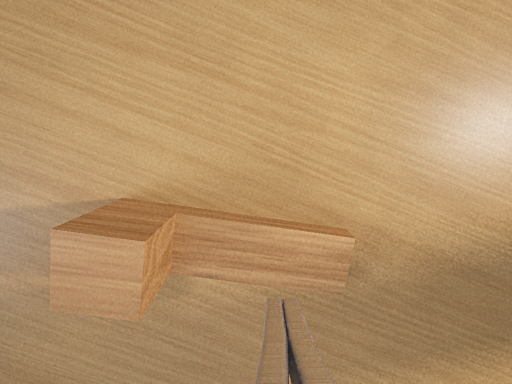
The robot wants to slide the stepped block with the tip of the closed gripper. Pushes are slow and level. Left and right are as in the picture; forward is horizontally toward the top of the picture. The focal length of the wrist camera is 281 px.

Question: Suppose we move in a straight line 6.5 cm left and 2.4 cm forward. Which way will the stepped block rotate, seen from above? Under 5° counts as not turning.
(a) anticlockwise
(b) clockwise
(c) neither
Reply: c
